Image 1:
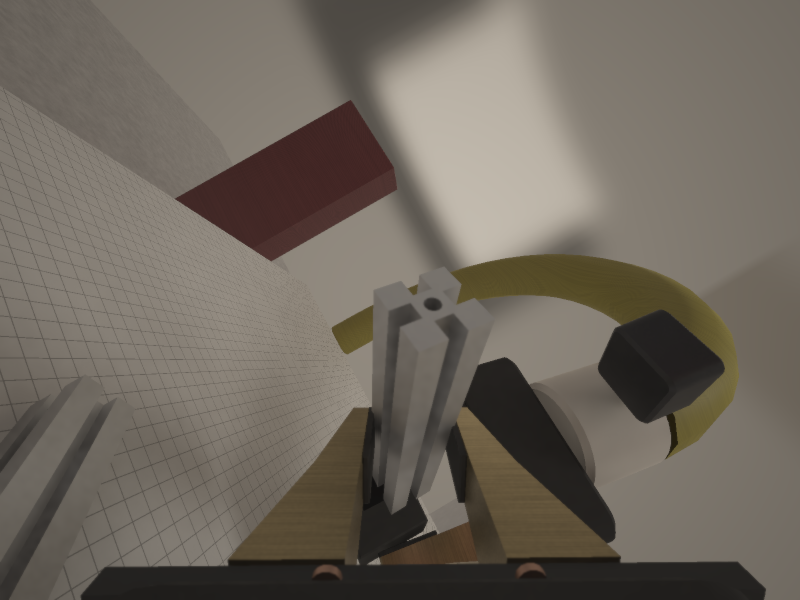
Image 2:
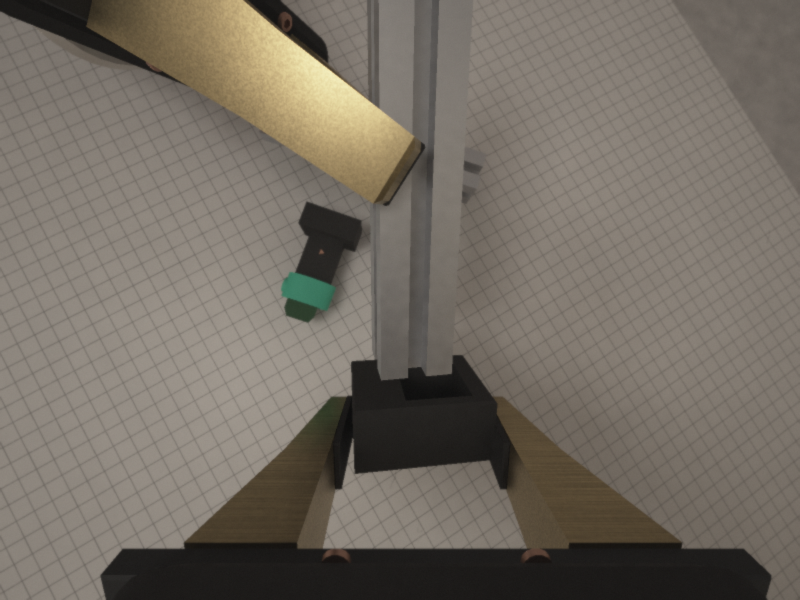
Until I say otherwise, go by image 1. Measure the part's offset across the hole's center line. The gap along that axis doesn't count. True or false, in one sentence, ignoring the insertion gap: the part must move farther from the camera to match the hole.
True, it must move farther from the camera.

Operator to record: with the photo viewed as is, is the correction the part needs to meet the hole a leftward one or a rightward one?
Leftward

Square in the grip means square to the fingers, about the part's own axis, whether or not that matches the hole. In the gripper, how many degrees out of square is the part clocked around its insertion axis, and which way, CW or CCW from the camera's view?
29° CCW

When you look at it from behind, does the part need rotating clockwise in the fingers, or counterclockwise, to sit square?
clockwise

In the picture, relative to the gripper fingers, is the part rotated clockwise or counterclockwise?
It's rotated counterclockwise.

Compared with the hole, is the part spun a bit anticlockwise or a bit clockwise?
anticlockwise

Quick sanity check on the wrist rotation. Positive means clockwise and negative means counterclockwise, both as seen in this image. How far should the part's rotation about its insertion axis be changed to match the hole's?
3°

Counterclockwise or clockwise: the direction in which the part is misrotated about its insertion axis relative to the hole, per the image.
counterclockwise
